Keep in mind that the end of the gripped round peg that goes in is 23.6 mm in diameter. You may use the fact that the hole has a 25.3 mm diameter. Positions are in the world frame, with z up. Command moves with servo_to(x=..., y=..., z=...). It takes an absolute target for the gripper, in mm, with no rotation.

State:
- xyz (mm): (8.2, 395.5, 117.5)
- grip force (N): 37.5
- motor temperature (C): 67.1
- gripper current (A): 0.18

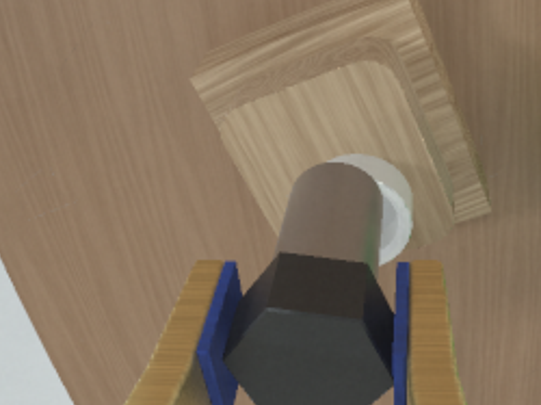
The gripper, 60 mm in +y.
servo_to(x=8.2, y=455.5, z=117.5)
